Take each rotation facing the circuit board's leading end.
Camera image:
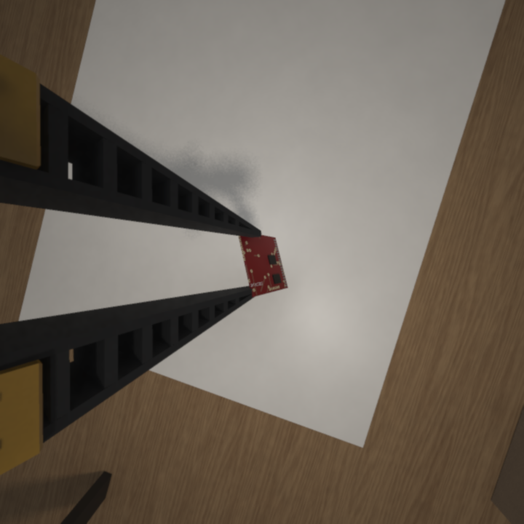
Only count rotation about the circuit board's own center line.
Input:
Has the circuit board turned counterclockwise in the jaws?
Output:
No

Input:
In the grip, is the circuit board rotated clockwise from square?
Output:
Yes
